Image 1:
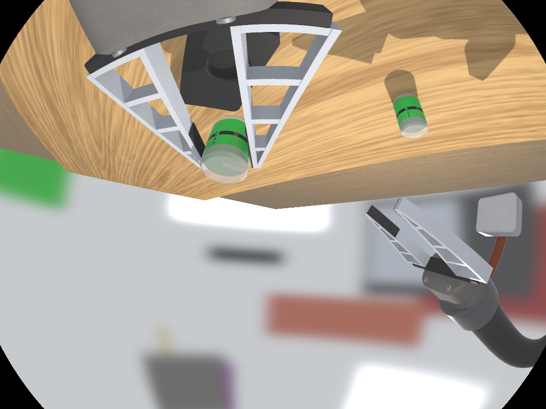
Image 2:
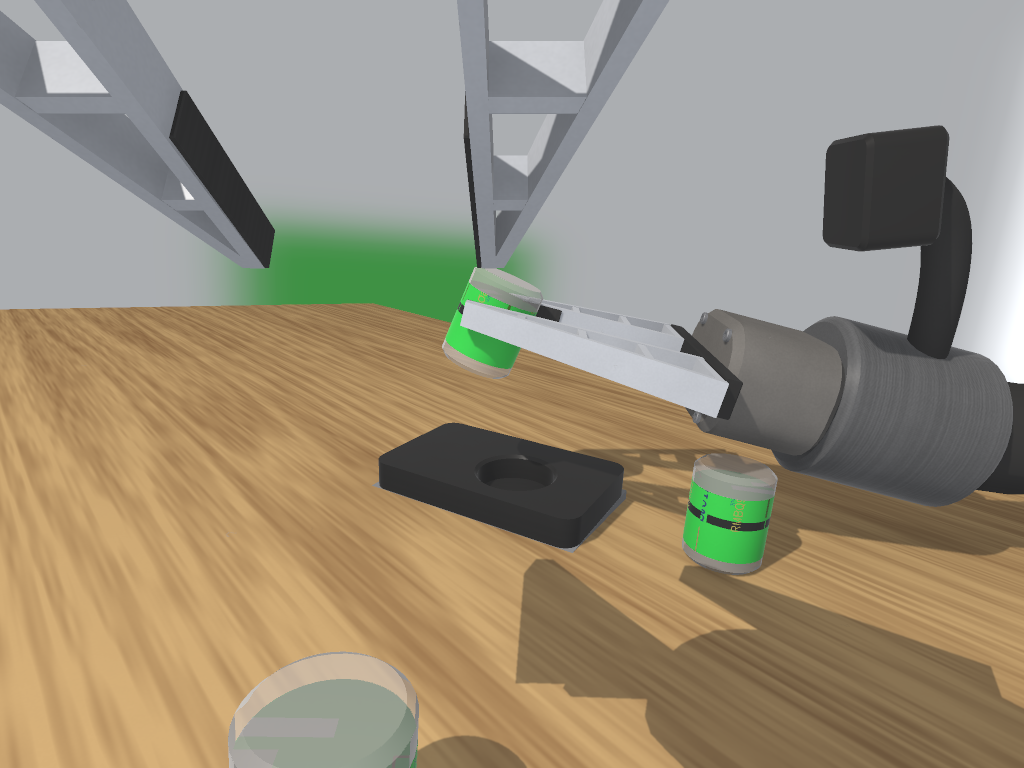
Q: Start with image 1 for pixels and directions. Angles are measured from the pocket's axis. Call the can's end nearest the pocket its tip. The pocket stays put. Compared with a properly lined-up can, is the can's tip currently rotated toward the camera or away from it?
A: The tip is rotated 20.2° away from the camera.
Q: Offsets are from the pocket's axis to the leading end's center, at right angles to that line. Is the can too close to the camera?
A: No.
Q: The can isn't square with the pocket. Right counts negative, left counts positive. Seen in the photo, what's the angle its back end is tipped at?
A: 7.0°
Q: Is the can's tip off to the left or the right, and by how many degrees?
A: The right, 7.0°
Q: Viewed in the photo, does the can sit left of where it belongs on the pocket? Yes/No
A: No
